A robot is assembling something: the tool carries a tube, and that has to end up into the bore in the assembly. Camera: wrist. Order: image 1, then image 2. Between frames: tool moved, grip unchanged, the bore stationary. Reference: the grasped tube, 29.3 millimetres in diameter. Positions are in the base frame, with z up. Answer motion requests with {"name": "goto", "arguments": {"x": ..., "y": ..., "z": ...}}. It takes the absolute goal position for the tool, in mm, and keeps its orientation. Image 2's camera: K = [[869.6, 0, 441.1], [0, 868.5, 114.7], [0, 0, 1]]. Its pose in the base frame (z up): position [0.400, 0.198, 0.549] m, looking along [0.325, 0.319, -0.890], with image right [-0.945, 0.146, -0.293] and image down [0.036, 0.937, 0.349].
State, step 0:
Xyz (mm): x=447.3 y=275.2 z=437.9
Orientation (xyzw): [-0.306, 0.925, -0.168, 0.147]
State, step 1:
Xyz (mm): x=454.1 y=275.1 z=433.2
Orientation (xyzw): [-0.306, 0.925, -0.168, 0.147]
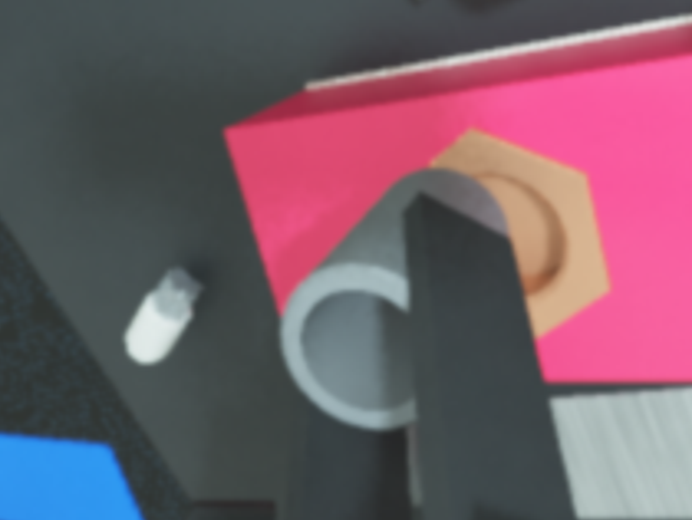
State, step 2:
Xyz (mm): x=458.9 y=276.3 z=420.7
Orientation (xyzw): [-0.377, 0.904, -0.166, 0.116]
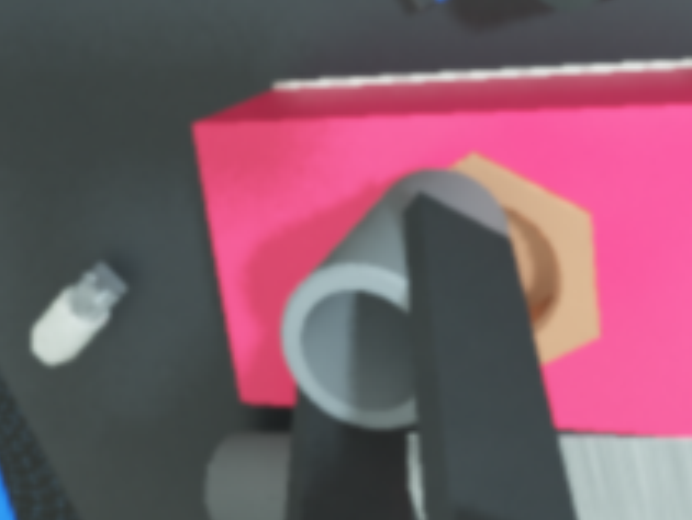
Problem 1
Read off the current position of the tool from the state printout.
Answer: x=458.9 y=276.3 z=420.7
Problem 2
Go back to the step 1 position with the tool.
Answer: {"name": "goto", "arguments": {"x": 454.1, "y": 275.1, "z": 433.2}}
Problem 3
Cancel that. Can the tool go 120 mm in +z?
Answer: {"name": "goto", "arguments": {"x": 458.9, "y": 276.3, "z": 540.7}}
